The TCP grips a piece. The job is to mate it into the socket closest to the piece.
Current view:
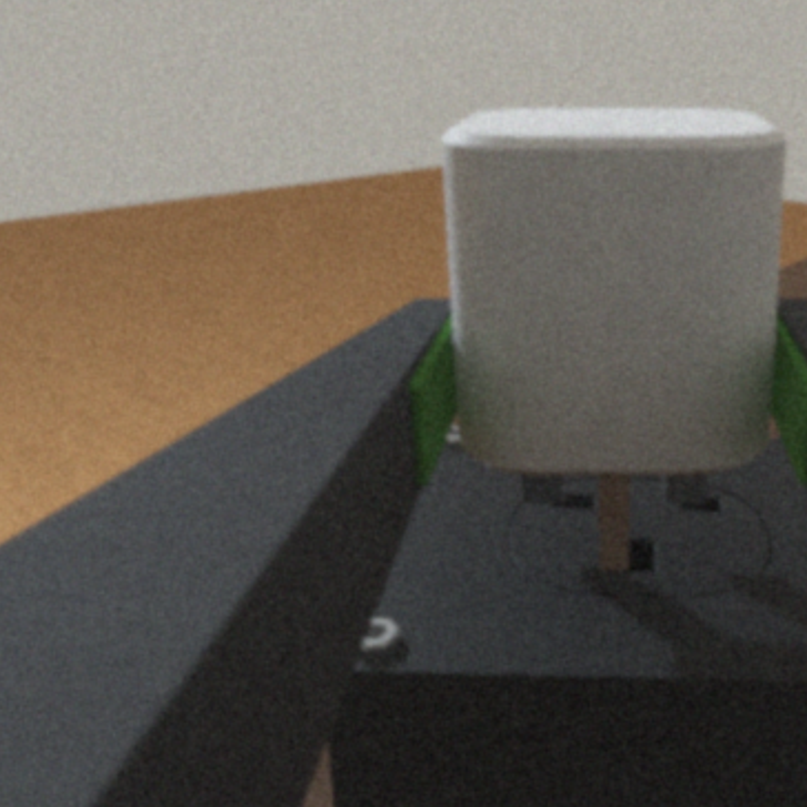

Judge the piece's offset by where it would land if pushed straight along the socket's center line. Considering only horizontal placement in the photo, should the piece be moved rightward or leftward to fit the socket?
It should be moved rightward.
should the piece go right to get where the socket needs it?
yes
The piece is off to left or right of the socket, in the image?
Left
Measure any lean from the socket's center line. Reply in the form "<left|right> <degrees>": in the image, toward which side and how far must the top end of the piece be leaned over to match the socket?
right 2
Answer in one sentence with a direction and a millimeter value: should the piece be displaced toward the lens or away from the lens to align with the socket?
It should be displaced 12.9 mm away from the lens.
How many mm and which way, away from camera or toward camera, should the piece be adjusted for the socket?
12.9 mm away from the camera.
